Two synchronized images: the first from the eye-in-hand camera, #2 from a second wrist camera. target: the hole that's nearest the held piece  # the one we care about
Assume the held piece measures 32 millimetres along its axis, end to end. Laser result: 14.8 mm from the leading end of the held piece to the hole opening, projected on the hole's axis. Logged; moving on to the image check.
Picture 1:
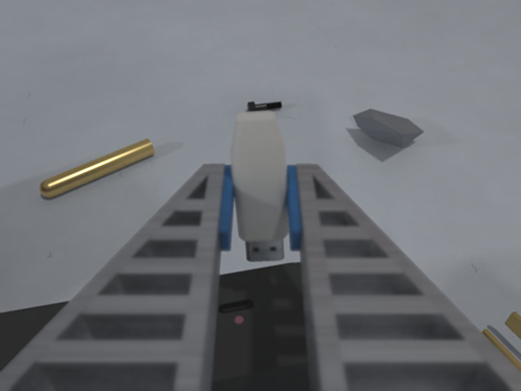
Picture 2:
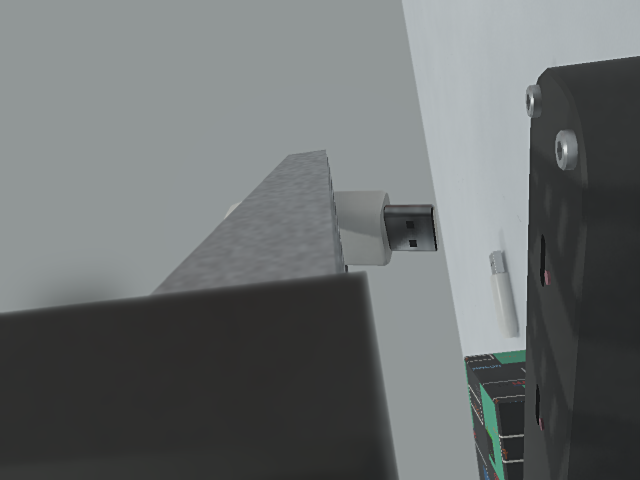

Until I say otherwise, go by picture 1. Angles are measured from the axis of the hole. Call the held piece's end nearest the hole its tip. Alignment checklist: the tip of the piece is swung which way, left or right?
right
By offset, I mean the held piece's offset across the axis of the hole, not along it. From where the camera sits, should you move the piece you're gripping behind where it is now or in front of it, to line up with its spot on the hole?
In front
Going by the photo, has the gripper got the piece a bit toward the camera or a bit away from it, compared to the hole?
A bit away from the camera, 1 mm.
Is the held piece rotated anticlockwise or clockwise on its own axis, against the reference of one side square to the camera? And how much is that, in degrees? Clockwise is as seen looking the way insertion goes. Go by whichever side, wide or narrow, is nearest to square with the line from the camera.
2° clockwise
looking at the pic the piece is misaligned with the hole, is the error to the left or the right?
to the right
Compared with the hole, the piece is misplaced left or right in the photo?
Right
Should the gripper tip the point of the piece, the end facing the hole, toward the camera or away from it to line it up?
Away from it
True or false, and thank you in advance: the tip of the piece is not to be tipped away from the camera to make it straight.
False
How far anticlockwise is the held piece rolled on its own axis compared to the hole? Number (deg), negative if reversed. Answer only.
-12
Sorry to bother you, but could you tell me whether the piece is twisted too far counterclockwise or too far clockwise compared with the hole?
Clockwise
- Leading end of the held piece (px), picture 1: [265, 258]
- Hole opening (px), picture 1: [236, 306]
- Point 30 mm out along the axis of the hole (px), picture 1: [227, 208]
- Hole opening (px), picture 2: [542, 261]
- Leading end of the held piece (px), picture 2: [436, 228]
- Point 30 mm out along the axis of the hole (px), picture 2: [338, 275]
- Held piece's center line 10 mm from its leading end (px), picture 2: [367, 228]
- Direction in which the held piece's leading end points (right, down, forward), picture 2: [0.94, 0.01, -0.33]
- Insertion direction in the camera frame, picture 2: [0.98, -0.08, -0.18]
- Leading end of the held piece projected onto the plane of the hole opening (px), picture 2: [544, 219]
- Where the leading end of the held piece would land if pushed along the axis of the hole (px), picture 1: [266, 302]
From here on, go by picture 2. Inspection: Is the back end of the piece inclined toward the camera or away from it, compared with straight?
The back end is inclined 9° away from the camera.
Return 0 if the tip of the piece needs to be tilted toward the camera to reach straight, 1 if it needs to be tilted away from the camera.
1
